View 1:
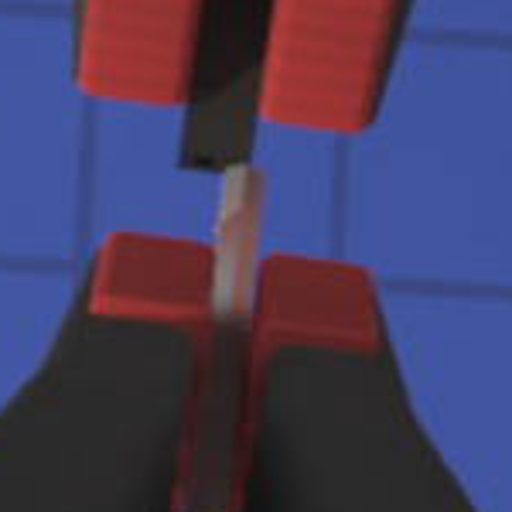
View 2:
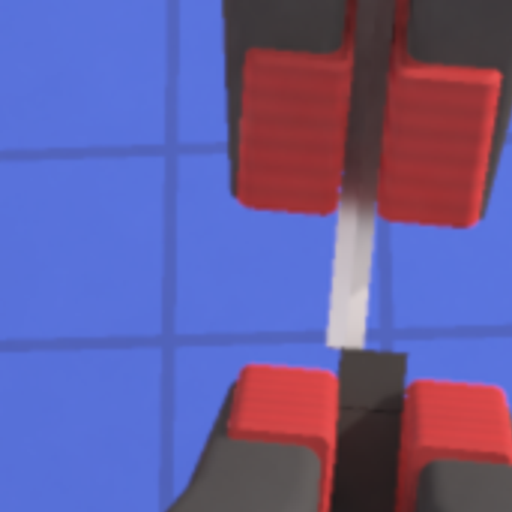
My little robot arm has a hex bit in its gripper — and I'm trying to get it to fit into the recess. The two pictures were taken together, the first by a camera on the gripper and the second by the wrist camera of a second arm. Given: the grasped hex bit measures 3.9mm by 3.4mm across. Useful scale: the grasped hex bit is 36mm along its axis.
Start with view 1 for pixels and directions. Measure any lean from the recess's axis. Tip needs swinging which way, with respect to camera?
Toward the camera.

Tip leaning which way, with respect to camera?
Away from the camera.

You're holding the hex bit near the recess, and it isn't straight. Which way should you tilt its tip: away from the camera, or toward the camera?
toward

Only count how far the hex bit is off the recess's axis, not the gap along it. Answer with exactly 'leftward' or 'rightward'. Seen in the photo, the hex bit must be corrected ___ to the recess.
leftward

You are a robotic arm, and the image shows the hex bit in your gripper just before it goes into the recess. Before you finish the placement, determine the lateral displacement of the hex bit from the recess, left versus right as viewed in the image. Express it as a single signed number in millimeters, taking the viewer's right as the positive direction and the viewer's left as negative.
+3 mm
